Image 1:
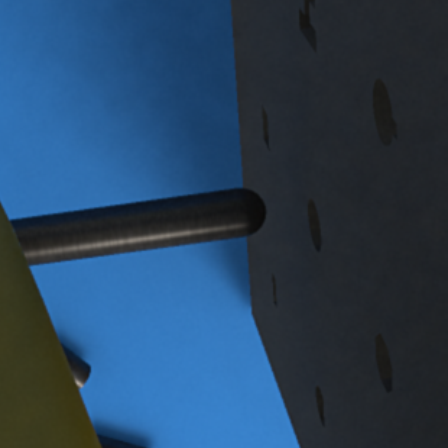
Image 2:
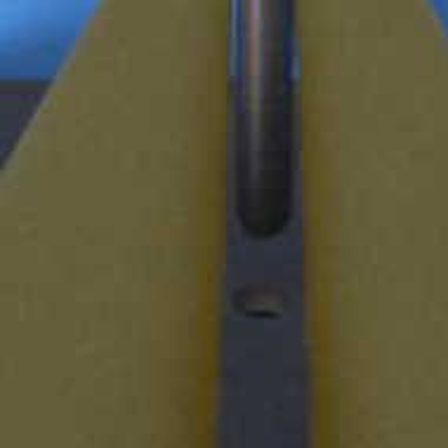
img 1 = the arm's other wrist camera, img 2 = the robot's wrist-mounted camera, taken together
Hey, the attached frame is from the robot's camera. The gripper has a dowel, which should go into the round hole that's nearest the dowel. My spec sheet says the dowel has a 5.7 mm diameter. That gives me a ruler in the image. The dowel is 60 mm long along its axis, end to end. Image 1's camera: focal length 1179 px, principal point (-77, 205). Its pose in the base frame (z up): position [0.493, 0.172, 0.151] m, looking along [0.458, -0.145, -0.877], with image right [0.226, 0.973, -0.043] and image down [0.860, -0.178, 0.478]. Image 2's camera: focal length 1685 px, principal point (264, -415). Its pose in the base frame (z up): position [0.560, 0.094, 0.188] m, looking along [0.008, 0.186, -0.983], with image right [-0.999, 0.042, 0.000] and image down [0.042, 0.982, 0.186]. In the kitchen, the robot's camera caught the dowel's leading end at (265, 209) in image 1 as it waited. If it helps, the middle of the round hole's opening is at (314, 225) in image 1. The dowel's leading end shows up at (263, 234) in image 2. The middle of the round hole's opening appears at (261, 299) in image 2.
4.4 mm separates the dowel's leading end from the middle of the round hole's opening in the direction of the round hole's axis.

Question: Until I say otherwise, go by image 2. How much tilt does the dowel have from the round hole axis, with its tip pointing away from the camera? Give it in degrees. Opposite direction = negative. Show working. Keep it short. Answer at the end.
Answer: Tip at (263, 234)
20 mm back along its center line: (263, 50)
If it were straight, that would be at (263, 51)
The difference has a component of 0.4 px away from the camera
At about 4.61 px/mm, that's 0.4 / 4.61 = 0.1 mm
Its rear end leans asin(0.1 / 20) = 0° that way
Final answer: 0
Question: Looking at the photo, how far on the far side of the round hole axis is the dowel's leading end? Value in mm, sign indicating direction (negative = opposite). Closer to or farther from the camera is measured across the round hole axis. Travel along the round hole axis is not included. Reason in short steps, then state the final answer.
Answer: Image 2: tip at (263, 234), round hole at (261, 299)
Image 1: tip at (265, 209), round hole at (314, 225)
Let g be the gap along the axis, d the offset away from image 2's camera, and s the offset to the right in image 2
s ≈ 0.3 mm
In image 2 it looks 6.1 mm out along the axis: 0.83 g + 0.55 d = 6.1
In image 1 it looks -2.5 mm across the axis (down is positive): -0.52 d - 0.85 s = -2.5
Solving: g = 4.5 mm, d = 4.3 mm
Final answer: +4.3
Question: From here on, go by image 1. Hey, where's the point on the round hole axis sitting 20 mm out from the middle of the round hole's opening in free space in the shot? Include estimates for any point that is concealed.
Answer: (131, 250)
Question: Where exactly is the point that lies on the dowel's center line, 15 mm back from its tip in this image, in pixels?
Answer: (132, 227)
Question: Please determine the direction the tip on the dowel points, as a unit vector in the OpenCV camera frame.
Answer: [0.98, -0.14, -0.13]
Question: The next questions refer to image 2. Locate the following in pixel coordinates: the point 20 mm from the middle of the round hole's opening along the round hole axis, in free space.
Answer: (261, 113)
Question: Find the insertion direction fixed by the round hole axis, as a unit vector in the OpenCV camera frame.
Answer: [0.00, 0.98, 0.19]
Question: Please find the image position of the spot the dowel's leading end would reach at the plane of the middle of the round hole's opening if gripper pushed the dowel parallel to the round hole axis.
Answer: (263, 273)
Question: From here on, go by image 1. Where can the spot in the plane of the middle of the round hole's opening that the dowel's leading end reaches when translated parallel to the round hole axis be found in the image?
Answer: (304, 203)
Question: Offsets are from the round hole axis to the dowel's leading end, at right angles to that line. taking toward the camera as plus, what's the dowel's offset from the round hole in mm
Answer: -3.7 mm
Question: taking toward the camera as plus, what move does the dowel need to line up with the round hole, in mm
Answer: +3.7 mm
